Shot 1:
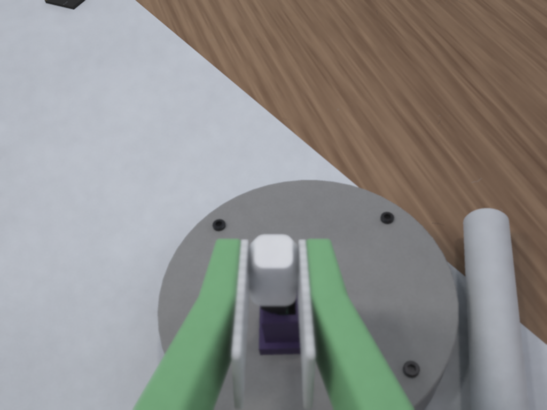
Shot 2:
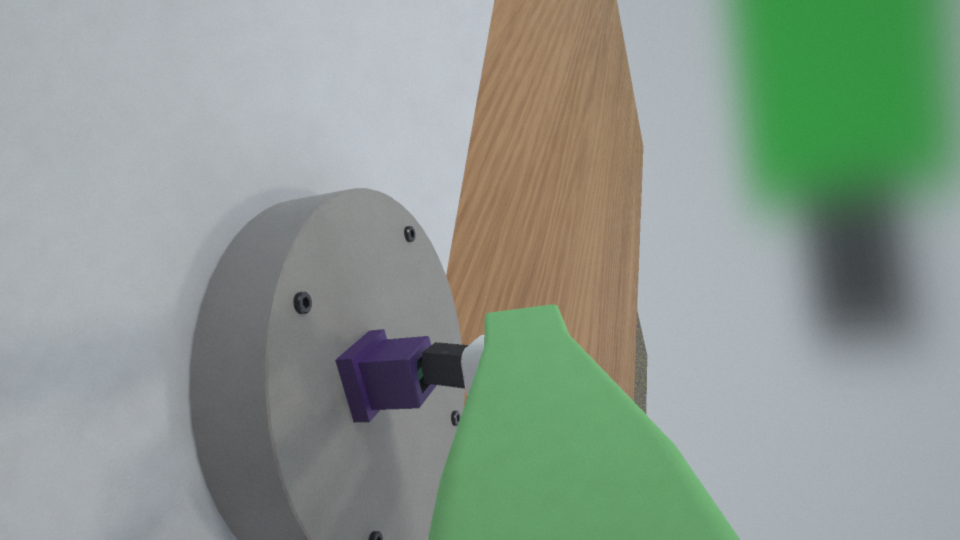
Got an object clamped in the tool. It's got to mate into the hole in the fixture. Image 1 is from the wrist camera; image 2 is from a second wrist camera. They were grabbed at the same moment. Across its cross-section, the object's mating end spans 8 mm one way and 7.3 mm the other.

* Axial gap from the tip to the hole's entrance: 2.1 mm

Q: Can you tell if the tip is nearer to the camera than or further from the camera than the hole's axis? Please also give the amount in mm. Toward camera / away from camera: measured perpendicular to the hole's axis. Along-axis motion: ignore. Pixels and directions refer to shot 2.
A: Nearer, 1.4 mm
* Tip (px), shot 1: [273, 300]
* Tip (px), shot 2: [430, 361]
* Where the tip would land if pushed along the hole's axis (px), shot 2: [422, 361]
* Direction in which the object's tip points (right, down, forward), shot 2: [-0.87, -0.02, 0.49]

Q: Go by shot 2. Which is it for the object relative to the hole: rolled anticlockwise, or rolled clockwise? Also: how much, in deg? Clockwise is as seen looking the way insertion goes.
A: 0°
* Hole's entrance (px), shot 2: [425, 370]
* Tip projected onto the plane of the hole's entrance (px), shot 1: [274, 303]
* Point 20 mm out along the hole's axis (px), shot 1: [277, 265]
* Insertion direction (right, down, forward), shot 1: [0.08, 0.63, 0.77]
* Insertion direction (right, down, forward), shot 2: [-0.93, 0.11, 0.35]
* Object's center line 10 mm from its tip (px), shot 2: [467, 365]
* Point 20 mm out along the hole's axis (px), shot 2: [505, 366]
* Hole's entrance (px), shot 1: [282, 302]

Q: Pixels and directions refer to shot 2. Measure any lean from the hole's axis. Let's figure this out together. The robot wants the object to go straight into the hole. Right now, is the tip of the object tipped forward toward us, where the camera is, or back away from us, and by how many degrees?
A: Back away from us, 7 degrees.

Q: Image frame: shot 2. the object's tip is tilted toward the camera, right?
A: no

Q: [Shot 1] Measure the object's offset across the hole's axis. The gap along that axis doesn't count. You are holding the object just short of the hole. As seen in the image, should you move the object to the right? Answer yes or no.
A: Yes

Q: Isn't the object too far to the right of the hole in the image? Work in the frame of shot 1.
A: No
